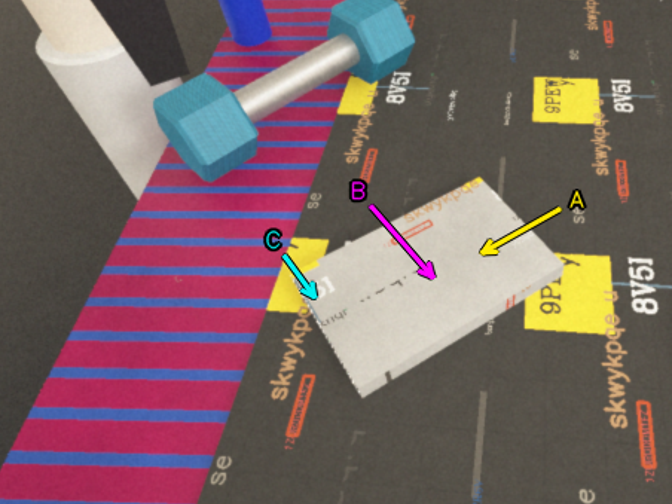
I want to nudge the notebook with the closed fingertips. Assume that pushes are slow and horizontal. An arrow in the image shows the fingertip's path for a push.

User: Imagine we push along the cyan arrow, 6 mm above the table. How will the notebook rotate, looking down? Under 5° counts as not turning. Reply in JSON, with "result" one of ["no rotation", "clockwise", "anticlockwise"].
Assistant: {"result": "anticlockwise"}
